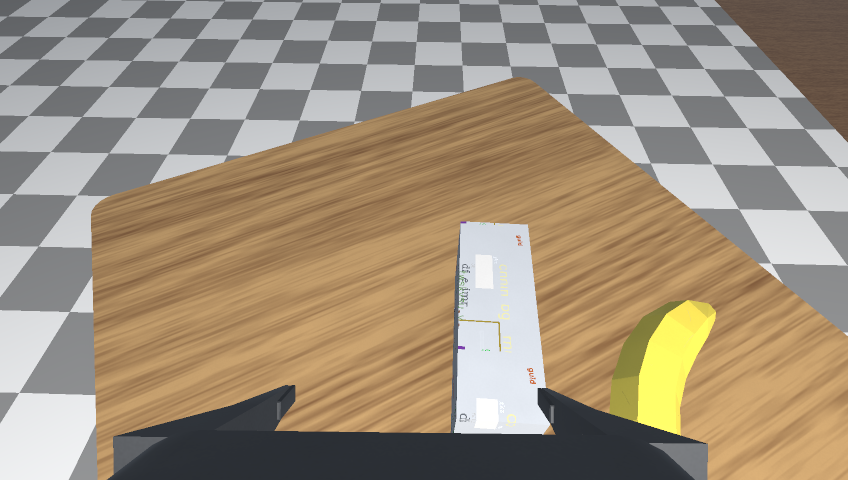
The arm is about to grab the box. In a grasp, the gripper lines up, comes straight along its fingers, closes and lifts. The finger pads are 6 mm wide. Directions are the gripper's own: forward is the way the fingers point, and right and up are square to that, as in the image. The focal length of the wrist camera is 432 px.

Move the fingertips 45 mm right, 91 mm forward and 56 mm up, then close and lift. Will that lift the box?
Yes
